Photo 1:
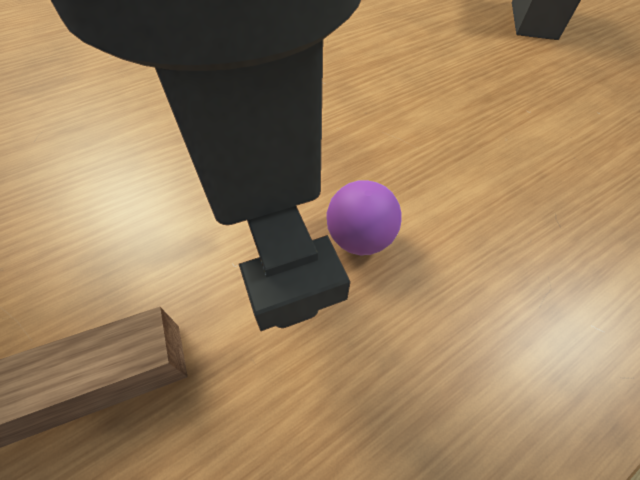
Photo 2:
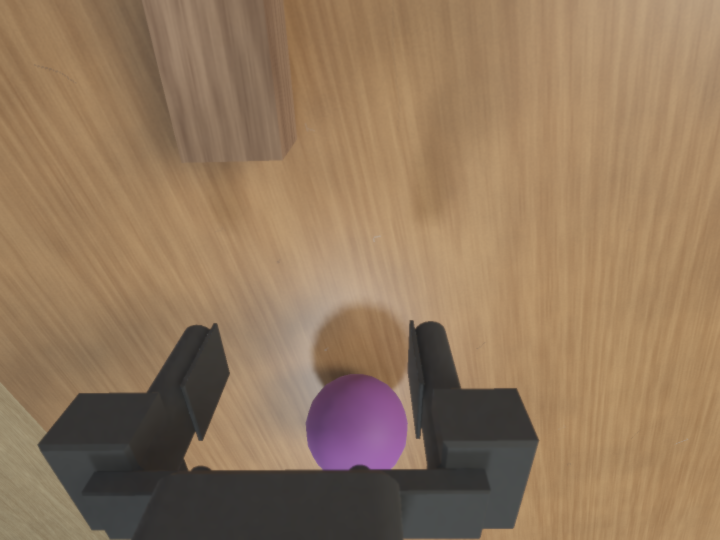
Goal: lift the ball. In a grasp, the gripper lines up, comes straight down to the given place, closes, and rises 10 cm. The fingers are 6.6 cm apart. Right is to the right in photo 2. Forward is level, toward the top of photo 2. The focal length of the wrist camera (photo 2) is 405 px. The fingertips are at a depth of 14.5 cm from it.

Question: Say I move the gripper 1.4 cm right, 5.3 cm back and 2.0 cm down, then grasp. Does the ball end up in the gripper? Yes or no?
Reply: Yes
